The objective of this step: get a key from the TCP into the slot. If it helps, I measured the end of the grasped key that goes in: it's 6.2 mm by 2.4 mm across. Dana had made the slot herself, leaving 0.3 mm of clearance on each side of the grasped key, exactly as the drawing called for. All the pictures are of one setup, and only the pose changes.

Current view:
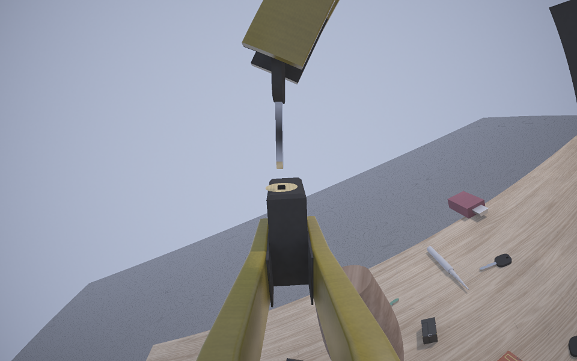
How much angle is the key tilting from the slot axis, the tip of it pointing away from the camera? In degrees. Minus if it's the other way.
-5.3

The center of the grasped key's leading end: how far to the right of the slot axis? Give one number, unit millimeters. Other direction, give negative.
-0.1

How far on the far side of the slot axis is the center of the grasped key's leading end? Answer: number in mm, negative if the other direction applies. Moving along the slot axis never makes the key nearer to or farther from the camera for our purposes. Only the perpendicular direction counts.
0.0

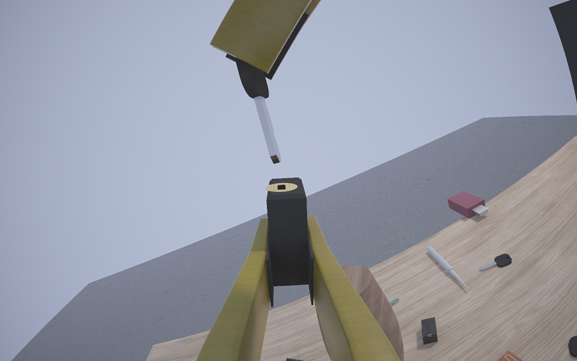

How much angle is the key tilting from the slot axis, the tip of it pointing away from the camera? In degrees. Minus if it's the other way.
-8.4

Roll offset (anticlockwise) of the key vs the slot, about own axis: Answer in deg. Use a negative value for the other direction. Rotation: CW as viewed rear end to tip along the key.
-12.0

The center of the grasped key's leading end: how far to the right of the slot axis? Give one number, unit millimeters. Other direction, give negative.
-0.9

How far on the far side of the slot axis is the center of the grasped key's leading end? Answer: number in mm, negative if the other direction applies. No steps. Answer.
-2.9

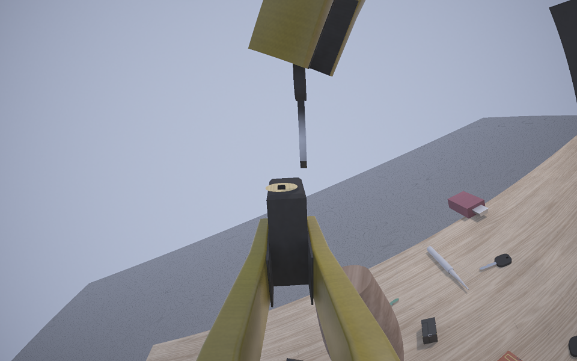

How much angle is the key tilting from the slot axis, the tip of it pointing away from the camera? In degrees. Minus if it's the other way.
0.1

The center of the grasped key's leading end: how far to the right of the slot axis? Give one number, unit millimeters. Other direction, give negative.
8.8

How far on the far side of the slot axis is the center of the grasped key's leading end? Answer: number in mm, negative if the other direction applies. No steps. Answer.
-0.2

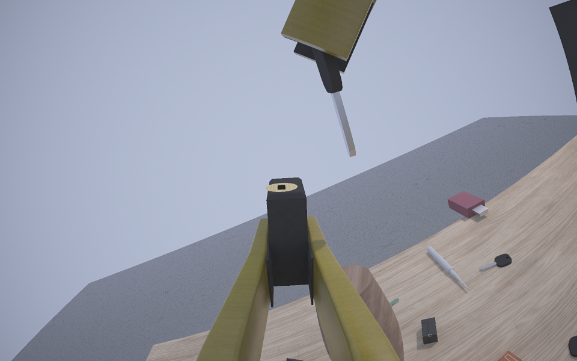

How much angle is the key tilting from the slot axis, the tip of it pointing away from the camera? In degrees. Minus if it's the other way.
6.5

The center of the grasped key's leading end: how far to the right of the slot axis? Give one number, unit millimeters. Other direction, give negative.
27.1

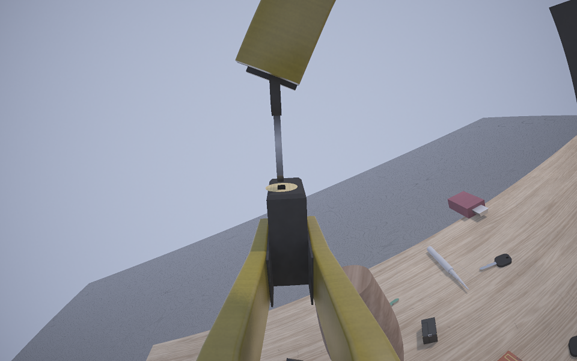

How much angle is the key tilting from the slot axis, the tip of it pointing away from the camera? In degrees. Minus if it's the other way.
-0.2

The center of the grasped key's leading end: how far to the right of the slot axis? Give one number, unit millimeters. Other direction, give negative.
-0.2

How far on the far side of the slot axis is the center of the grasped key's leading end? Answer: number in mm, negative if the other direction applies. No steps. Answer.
0.1

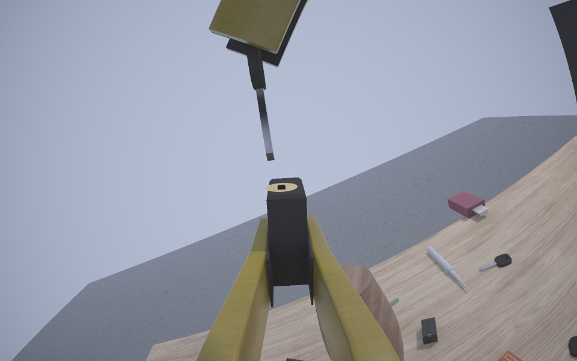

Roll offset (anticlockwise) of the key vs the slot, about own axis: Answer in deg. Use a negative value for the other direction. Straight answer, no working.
0.0

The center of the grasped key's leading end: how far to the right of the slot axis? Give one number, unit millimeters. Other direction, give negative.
-3.1

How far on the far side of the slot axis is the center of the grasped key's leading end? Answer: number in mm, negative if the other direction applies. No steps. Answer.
-6.6

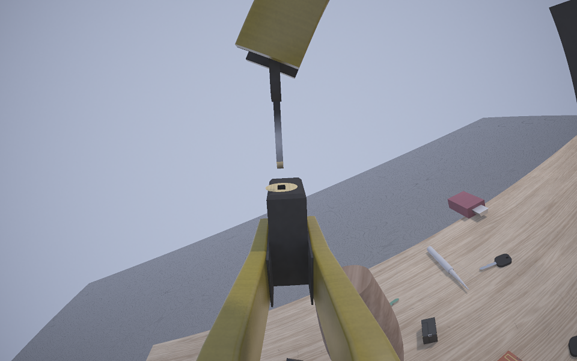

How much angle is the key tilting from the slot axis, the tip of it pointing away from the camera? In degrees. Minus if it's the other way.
0.0

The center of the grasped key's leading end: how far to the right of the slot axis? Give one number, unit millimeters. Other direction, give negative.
0.0

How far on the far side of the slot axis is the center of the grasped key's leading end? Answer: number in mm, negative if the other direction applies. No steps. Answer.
0.0

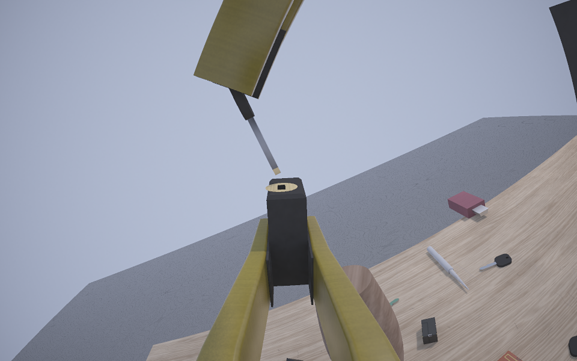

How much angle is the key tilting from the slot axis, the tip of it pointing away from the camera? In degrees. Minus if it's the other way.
1.1

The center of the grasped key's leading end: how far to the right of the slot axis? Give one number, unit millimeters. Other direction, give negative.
-0.9

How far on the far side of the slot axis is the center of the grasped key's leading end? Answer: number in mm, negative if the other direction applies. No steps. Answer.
7.5
